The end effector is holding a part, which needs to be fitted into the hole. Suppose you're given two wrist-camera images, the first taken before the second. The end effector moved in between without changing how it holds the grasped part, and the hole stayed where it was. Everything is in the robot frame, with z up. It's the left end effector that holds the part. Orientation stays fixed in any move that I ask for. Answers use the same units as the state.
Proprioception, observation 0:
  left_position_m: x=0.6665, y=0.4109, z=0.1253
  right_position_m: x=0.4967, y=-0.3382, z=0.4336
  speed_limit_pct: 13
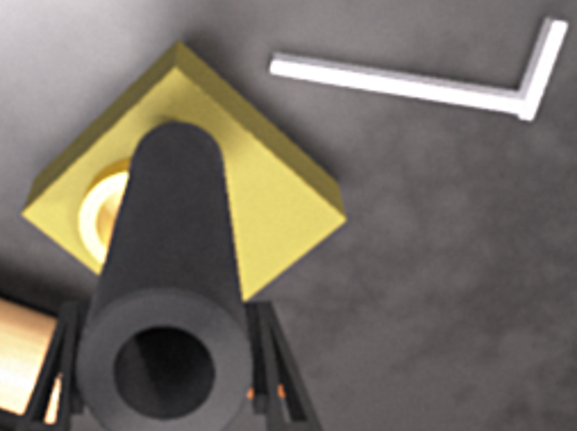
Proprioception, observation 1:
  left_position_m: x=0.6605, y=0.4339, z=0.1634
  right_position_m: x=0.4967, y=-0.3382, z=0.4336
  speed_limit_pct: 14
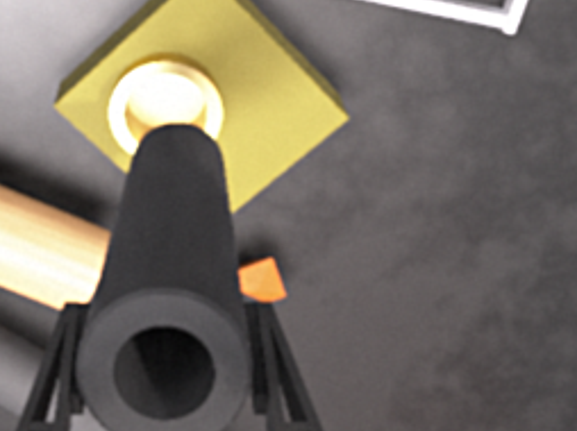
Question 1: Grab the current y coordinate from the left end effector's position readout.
0.4339 m
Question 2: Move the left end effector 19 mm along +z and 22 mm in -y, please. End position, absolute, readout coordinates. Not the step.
x=0.6605, y=0.4119, z=0.1824
